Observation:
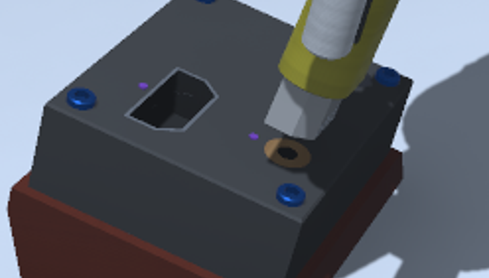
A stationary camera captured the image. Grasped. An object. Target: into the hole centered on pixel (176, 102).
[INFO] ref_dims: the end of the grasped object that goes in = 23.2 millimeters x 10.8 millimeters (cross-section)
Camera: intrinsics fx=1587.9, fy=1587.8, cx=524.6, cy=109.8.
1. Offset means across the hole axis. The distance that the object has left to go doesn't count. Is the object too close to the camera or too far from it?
Too close
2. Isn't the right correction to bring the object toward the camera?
No
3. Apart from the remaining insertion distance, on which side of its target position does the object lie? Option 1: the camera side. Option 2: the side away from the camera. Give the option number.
1
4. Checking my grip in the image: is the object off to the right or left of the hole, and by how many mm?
Right, 27.2 mm
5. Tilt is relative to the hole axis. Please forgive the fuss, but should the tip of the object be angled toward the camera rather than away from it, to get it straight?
No
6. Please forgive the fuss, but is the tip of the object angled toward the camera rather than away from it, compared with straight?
Yes
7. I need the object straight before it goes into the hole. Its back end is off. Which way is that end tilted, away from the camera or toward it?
Away from the camera.
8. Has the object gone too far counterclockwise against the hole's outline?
Yes
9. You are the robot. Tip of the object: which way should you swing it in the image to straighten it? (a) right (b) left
a
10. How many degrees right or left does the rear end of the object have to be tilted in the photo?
7° left.
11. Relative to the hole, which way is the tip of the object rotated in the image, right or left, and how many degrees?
Left, 7 degrees
